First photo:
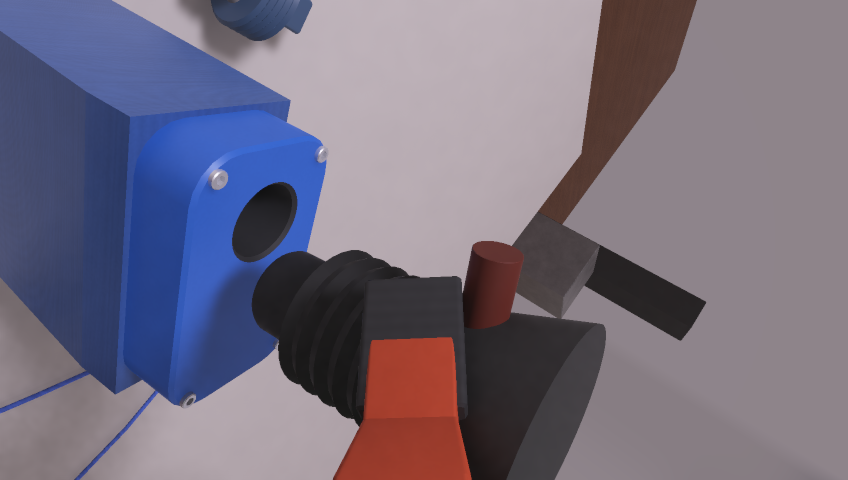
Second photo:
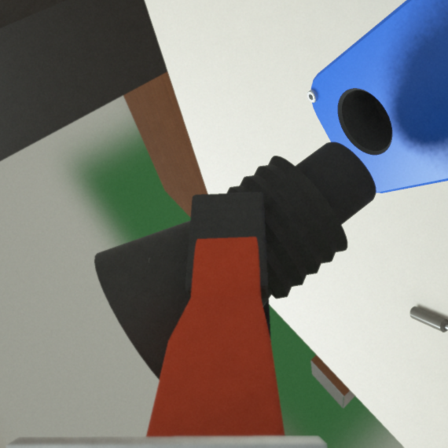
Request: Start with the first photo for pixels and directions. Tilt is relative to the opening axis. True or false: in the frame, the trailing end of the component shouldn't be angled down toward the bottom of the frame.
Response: False
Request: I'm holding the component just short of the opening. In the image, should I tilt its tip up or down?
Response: Up
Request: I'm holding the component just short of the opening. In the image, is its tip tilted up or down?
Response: Down
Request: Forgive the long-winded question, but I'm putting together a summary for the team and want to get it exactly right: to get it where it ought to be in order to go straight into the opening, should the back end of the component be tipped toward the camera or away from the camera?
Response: Away
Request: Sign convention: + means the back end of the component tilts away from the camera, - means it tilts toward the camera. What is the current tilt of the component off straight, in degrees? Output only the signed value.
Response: -12
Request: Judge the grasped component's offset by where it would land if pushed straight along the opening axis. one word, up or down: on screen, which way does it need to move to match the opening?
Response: up
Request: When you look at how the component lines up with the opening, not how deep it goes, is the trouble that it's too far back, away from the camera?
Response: No
